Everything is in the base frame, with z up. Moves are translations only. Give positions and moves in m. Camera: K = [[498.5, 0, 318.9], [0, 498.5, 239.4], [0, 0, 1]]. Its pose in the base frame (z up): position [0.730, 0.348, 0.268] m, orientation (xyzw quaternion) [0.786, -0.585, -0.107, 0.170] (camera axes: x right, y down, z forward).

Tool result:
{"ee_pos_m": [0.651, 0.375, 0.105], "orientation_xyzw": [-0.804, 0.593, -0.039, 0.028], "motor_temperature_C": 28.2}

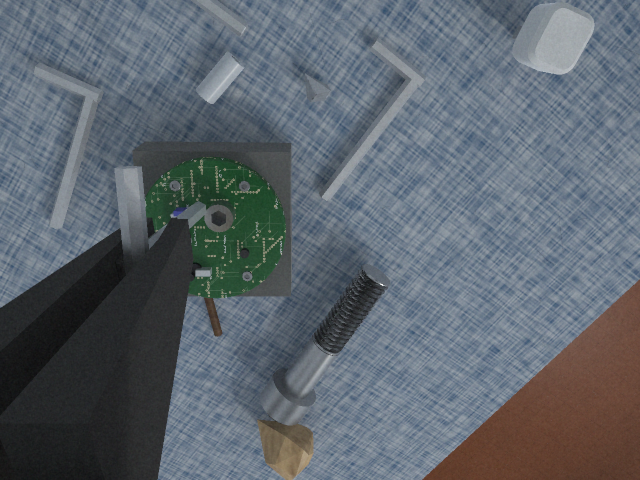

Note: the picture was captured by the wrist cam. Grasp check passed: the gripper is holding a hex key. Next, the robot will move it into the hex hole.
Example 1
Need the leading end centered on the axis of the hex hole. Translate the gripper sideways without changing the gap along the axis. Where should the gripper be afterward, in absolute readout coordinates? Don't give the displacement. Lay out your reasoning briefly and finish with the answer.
Now at [0.651, 0.375, 0.105]
Move by [-0.005, -0.008, 0.001]
x: 0.651 - 0.005 = 0.646
y: 0.375 - 0.008 = 0.367
z: 0.105 + 0.001 = 0.106
So: [0.646, 0.367, 0.106]
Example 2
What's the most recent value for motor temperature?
28.2 C
